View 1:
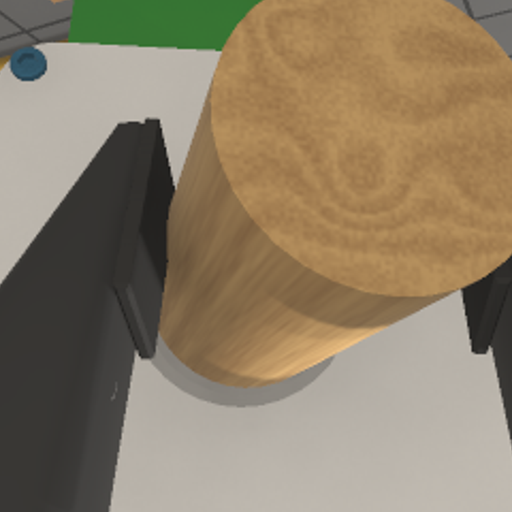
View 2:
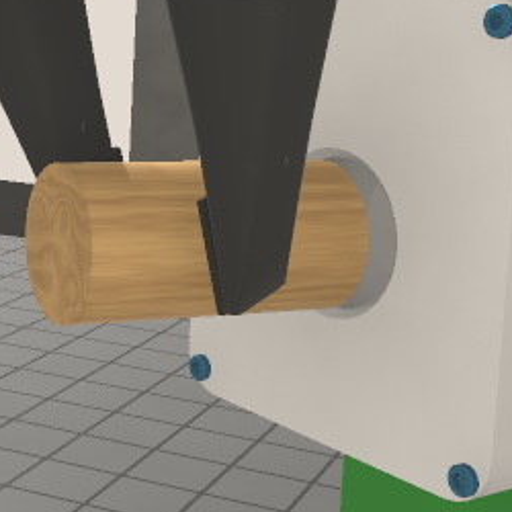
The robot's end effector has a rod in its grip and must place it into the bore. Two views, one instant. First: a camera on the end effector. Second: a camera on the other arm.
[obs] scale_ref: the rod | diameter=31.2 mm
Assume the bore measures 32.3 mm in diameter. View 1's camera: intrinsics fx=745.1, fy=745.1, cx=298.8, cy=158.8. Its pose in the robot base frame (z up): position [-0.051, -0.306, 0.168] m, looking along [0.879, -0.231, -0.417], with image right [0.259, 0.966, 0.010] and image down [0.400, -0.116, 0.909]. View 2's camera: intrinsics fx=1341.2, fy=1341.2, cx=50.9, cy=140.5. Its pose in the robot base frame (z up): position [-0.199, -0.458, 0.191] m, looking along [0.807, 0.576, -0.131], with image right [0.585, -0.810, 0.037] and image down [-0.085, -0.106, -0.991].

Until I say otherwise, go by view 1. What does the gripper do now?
Swing the rod's back end 9° to the left, pivoting on its tip. Then guide it straight in.
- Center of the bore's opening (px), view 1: [243, 290]
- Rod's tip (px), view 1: [247, 286]
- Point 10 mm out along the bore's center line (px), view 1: [246, 273]
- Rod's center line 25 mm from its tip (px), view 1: [285, 241]
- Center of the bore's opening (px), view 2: [332, 233]
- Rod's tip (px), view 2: [322, 234]
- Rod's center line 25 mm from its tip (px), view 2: [219, 237]
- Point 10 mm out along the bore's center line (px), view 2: [297, 237]
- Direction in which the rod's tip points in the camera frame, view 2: [0.91, 0.00, 0.41]
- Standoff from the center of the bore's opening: 2.5 mm
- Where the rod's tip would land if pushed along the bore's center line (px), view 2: [330, 233]
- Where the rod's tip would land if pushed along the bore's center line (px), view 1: [246, 290]
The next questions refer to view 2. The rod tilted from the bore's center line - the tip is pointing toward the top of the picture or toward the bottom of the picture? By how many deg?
3° down
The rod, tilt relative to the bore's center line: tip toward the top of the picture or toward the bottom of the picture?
Down
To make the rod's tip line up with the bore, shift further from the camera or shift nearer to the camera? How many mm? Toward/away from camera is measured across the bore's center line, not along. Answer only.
0.4 mm nearer
